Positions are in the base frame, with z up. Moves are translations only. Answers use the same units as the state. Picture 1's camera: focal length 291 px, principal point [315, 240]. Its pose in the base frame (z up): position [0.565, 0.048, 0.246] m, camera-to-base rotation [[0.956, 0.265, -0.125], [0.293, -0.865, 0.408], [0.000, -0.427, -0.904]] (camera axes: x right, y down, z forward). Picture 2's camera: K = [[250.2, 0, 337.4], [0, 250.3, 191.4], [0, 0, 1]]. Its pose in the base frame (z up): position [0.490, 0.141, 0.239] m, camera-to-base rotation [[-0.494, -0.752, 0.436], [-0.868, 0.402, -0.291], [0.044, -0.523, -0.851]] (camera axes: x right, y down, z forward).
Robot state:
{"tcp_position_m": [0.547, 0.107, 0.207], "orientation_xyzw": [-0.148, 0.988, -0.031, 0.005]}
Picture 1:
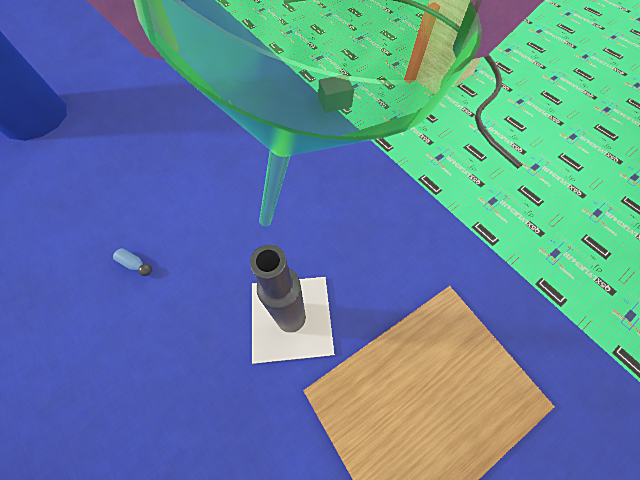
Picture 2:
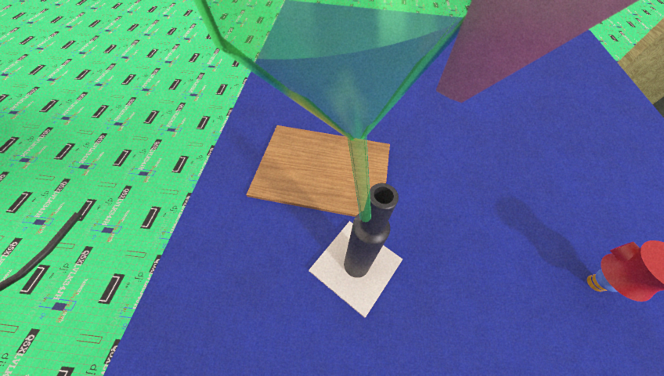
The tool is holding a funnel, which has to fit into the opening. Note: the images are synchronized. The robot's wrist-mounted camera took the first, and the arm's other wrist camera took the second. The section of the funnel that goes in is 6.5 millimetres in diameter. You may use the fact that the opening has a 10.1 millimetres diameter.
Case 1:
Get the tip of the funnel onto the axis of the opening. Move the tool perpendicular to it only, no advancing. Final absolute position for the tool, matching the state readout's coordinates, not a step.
[0.554, 0.091, 0.207]
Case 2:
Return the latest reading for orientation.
[-0.148, 0.988, -0.031, 0.005]
